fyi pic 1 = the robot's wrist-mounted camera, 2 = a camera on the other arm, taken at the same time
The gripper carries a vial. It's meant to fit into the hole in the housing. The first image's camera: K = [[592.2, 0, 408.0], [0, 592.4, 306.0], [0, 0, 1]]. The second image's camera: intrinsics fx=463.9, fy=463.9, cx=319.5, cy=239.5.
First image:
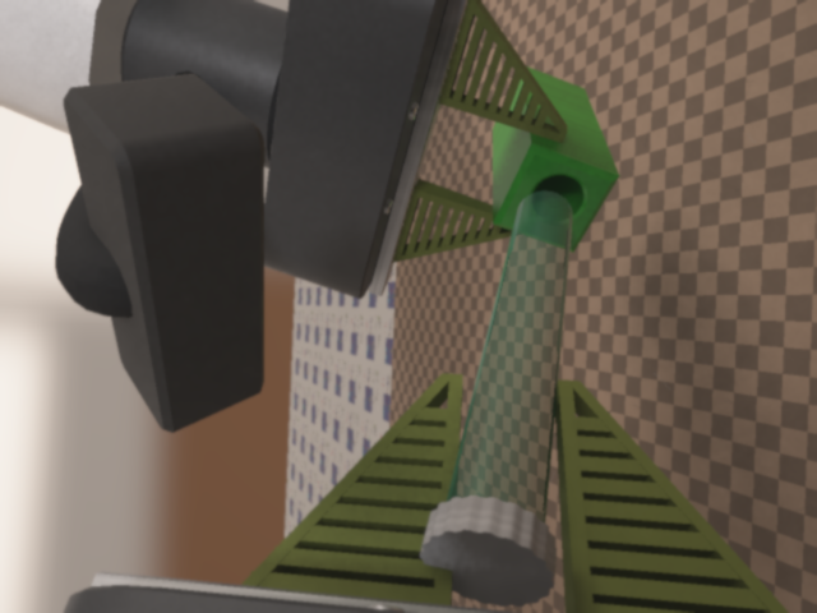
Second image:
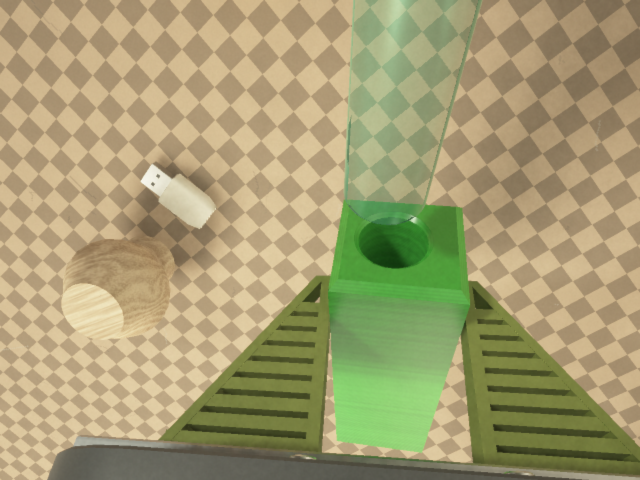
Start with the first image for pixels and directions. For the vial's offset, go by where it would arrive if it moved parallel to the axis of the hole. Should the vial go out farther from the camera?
Yes
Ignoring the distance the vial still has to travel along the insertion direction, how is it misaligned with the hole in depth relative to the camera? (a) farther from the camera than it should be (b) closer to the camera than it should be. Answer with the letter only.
b
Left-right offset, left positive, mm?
4.8 mm
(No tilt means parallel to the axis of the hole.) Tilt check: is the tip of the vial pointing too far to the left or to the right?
right
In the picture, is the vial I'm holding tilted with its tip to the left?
No
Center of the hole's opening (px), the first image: (557, 200)
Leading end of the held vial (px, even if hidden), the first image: (544, 214)
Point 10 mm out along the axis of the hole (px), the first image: (560, 214)
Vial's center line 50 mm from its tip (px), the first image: (528, 314)
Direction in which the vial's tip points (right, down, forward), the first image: [0.26, -0.59, 0.76]
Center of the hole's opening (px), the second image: (393, 238)
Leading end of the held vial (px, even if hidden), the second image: (384, 194)
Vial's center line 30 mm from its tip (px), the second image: (405, 62)
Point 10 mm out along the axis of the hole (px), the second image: (396, 208)
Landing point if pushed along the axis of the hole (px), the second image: (379, 261)
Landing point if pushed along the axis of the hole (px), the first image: (540, 185)
